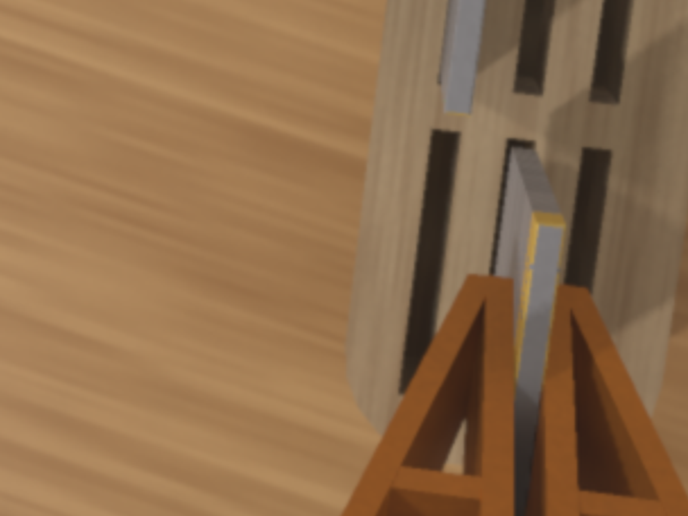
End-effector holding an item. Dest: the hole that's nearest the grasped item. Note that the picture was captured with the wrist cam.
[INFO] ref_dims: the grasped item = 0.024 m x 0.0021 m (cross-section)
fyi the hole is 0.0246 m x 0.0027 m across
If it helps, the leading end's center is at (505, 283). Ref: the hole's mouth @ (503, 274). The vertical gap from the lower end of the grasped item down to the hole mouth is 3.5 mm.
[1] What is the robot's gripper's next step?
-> It's lined up and straight, so guide it straight in.
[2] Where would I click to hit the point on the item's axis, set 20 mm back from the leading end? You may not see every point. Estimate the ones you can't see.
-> (518, 343)
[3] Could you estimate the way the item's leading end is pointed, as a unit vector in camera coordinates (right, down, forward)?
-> [0.10, -0.16, 0.98]
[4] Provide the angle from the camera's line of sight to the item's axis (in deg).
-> 13.7
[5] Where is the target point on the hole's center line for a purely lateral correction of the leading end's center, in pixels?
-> (505, 283)
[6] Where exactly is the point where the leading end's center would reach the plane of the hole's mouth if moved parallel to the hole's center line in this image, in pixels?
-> (504, 273)
